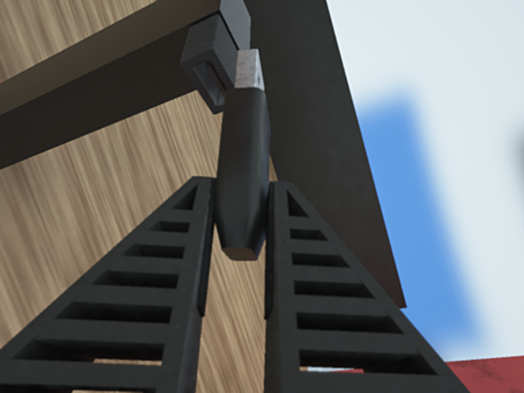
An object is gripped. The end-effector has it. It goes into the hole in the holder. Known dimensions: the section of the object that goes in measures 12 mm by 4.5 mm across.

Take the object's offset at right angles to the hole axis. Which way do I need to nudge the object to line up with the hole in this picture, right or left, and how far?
Left, 9.0 mm
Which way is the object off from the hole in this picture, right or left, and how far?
Right, 9.0 mm
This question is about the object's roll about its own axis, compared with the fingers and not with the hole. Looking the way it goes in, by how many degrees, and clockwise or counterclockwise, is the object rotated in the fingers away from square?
It's rotated 12° counterclockwise away from square.
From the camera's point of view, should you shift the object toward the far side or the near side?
The far side
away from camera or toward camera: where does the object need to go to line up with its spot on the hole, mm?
away from camera, 7.1 mm
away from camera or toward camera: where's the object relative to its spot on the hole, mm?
toward camera, 7.1 mm
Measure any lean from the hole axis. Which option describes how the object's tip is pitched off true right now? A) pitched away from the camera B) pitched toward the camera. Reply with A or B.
B
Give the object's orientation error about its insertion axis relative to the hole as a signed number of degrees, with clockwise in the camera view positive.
16°
